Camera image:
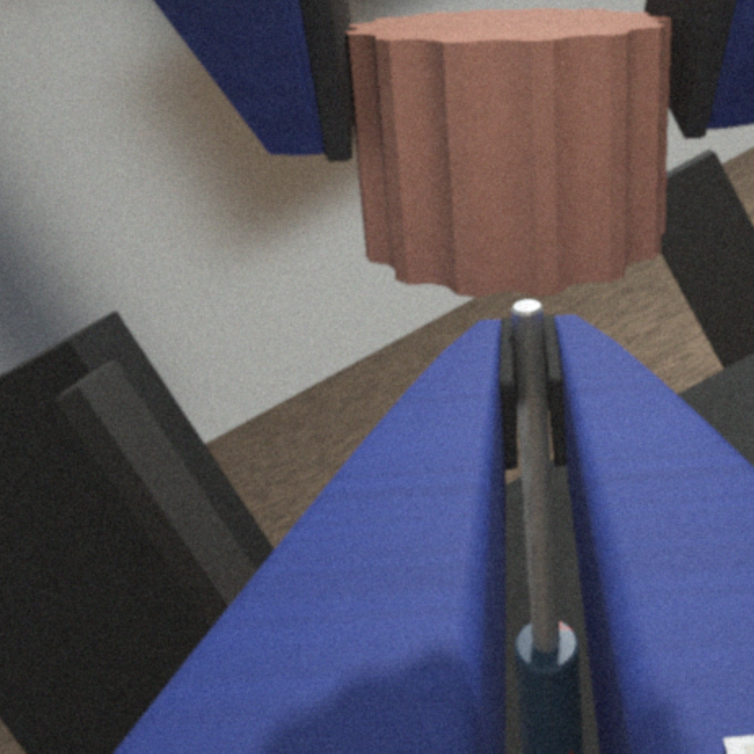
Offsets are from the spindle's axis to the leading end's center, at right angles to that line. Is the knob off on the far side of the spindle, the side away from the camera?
No

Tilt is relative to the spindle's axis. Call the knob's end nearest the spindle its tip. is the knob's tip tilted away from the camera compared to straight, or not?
yes
